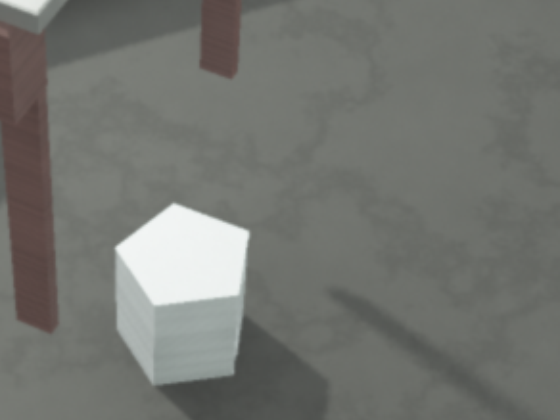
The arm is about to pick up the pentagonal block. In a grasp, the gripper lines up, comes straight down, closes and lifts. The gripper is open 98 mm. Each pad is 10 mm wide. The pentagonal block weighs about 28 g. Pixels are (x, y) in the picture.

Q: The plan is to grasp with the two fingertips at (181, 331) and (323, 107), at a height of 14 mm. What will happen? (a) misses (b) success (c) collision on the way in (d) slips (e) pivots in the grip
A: c
